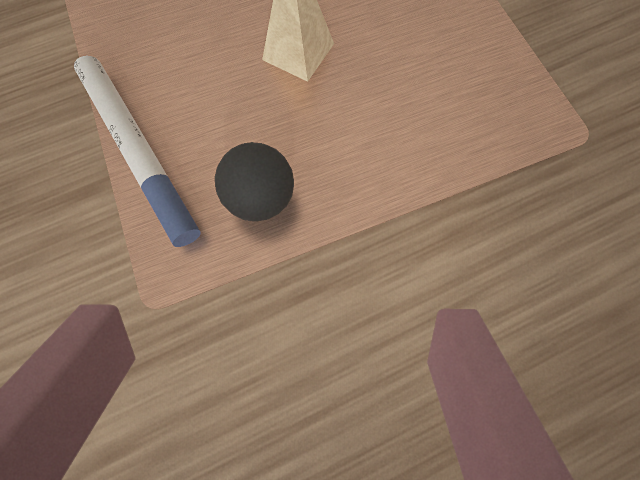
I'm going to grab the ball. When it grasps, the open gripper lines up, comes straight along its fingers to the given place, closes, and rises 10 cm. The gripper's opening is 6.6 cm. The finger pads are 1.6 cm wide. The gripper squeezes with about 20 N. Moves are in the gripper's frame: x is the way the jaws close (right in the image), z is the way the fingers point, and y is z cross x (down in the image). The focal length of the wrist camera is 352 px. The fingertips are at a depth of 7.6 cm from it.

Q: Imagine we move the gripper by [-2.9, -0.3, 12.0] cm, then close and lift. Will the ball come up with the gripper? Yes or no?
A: Yes

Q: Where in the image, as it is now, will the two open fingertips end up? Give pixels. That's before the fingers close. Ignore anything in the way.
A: [186, 162] and [314, 162]

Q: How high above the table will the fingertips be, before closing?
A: 3.3 cm

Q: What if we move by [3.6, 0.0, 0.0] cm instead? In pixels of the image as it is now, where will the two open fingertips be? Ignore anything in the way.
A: [294, 335] and [602, 339]

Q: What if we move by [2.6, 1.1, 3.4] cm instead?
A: [270, 283] and [479, 285]

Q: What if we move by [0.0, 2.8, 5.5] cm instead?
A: [216, 287] and [384, 289]

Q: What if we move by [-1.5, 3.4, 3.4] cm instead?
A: [159, 335] and [348, 338]

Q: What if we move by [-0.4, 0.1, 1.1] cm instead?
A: [132, 304] and [401, 308]
